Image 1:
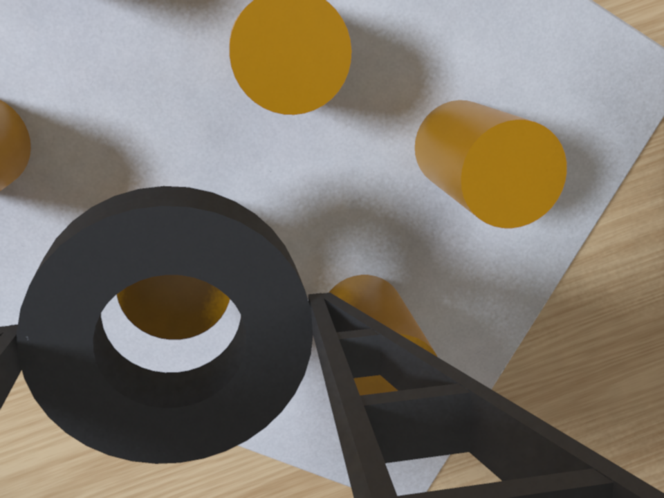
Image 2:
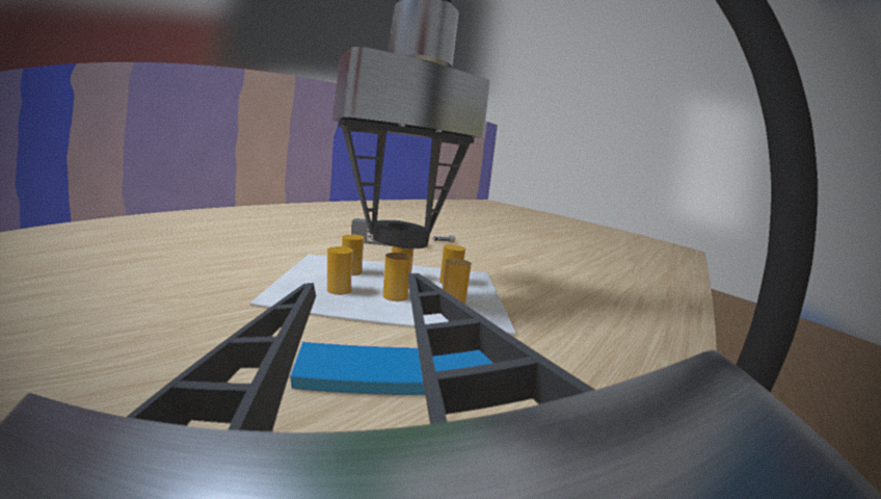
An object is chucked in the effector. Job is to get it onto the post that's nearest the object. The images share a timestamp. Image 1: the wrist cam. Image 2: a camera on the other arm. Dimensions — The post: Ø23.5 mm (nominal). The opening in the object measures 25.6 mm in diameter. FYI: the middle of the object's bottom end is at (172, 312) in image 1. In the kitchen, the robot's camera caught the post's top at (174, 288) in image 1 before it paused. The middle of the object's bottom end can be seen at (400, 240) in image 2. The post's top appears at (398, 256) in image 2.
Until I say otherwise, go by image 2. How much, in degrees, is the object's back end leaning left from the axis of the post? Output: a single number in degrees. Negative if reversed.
-4
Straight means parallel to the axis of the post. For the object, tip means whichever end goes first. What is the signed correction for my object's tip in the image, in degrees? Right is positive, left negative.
4°
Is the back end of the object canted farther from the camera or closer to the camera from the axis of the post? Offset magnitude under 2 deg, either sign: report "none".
none
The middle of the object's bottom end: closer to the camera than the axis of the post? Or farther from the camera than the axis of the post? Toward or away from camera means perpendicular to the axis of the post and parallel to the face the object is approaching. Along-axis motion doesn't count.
Farther
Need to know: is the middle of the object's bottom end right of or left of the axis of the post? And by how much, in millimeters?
Right, 0.5 mm
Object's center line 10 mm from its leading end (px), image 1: (171, 337)
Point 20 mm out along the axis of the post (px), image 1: (165, 328)
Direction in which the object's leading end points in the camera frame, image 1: [-0.20, -0.35, 0.92]
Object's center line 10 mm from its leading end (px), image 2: (402, 229)
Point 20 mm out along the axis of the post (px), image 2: (400, 233)
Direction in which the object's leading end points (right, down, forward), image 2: [-0.18, 0.95, 0.26]
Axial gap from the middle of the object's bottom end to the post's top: 14.0 mm
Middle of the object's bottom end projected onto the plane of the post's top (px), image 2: (399, 255)
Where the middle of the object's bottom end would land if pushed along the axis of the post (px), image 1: (177, 286)
